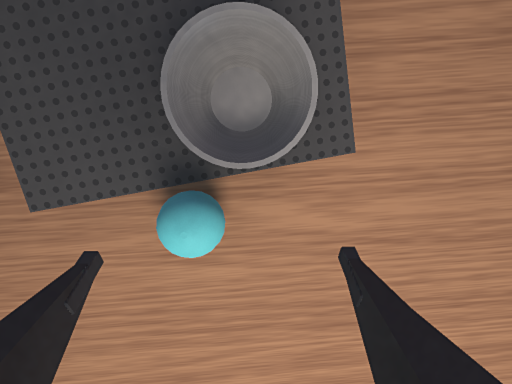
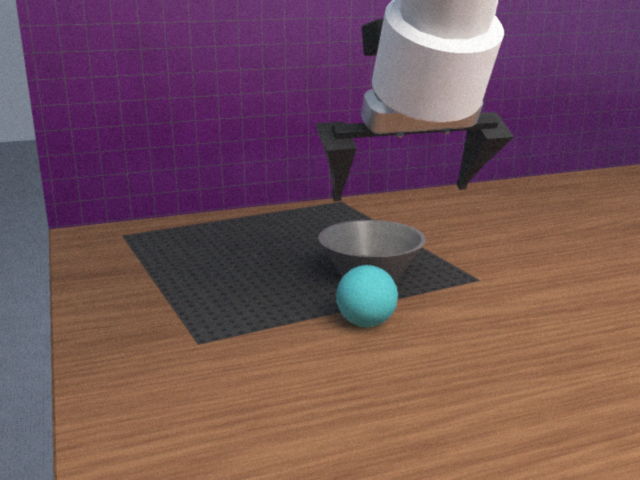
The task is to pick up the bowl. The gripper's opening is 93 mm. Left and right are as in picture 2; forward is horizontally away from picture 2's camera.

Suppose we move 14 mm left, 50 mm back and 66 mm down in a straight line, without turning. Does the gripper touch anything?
No
